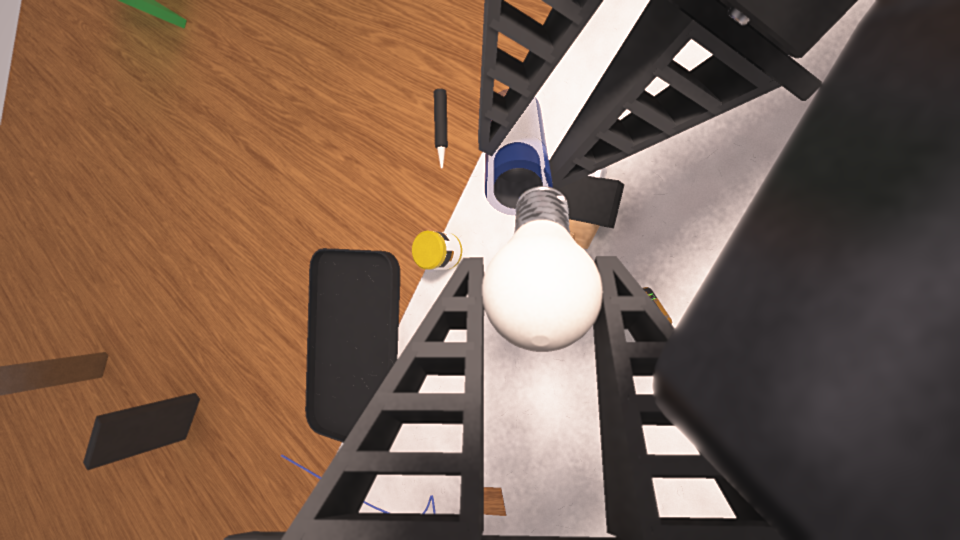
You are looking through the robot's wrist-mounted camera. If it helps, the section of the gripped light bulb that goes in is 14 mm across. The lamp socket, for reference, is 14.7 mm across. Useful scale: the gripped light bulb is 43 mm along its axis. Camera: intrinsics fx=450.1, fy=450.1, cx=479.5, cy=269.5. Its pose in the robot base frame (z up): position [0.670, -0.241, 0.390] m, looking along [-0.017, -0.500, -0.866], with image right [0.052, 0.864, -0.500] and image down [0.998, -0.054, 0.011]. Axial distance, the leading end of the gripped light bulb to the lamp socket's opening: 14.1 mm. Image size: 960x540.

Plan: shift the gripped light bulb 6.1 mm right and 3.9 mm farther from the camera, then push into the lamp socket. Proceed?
Not yet. That move goes the wrong way. Tilt the gripped light bulb's back end 4° right, pivoting on its leading end. Move the gripped light bulb 6.1 mm left and 3.9 mm farther from the camera. Then guide it straight in.
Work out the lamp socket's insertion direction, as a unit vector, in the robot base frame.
[-0.73, -0.29, -0.62]
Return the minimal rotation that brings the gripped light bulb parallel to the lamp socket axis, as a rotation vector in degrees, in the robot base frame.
[-3, 1, 3]
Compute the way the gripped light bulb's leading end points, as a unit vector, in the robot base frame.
[-0.73, -0.22, -0.65]
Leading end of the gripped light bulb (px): [541, 206]
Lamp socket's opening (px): [518, 189]
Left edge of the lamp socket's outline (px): [493, 192]
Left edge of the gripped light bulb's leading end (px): [516, 207]
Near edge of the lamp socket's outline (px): [515, 168]
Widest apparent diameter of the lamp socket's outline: 50 px
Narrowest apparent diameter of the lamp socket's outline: 41 px
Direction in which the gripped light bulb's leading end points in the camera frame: [0.10, -0.72, 0.68]
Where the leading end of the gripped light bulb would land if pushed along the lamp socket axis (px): [538, 175]
